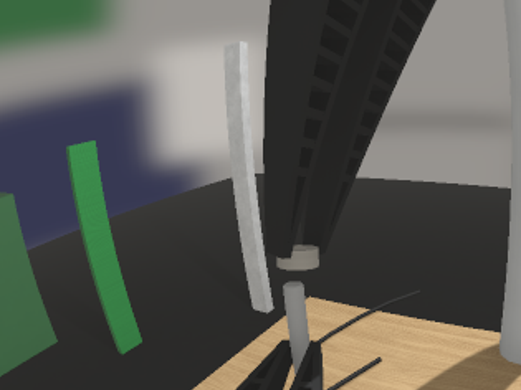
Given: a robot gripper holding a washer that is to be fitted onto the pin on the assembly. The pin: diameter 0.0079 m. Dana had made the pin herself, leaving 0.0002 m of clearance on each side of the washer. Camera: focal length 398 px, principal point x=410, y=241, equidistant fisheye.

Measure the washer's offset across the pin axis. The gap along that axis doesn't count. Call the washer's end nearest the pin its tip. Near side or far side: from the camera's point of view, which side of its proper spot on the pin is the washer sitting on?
Near side

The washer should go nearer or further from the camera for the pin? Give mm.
Further, 9.4 mm.

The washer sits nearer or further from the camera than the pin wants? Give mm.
Nearer, 9.4 mm.

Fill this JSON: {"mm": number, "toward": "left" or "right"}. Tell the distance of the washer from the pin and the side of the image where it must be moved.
{"mm": 2.4, "toward": "left"}

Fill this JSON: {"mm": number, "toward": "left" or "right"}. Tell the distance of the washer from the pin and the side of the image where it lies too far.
{"mm": 2.4, "toward": "right"}
